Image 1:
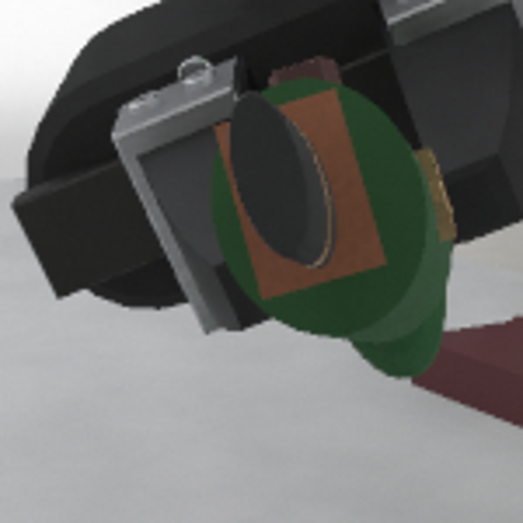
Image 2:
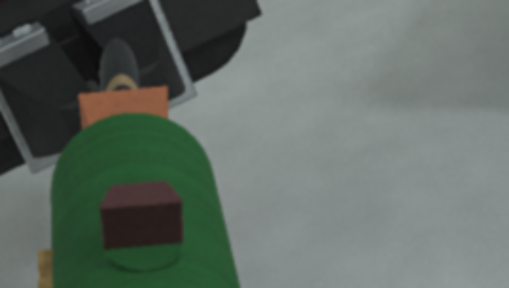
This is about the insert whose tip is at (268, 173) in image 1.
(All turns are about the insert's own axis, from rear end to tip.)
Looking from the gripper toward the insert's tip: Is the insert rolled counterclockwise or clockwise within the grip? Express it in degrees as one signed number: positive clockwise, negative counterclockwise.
-5.3
